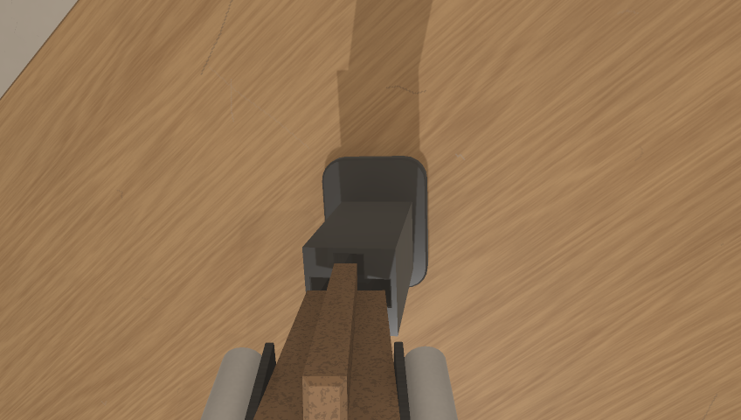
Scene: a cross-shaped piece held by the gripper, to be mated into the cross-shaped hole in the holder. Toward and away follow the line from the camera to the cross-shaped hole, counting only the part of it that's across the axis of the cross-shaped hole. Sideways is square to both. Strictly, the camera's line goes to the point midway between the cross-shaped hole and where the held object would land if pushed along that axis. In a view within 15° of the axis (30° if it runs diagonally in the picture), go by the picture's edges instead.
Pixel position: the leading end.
(346,300)
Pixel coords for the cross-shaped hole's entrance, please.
(350,292)
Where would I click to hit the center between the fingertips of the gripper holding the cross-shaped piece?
(335,371)
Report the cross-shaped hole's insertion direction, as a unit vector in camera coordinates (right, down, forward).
[0.17, -0.26, 0.95]
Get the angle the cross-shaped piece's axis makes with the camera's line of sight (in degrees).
18 deg
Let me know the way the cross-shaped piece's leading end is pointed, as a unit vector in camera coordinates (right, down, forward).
[0.00, -0.12, 0.99]
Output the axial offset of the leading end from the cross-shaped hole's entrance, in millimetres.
10.1 mm
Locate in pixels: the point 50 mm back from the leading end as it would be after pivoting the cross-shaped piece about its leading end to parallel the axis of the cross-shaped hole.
(303,389)
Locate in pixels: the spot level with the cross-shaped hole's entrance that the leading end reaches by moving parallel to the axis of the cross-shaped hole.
(352,288)
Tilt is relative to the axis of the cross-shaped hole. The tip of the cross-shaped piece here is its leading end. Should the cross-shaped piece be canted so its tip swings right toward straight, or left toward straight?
Right
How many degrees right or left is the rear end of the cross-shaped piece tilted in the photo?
5° right.
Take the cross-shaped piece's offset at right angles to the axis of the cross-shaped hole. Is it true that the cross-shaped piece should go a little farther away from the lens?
Yes
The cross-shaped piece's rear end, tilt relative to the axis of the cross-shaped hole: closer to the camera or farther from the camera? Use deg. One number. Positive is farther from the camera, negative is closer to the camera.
-12
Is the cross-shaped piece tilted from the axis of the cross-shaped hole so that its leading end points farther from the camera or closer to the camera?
farther
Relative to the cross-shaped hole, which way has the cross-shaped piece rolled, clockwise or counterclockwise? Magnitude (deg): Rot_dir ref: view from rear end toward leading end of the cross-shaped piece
clockwise, 1 deg
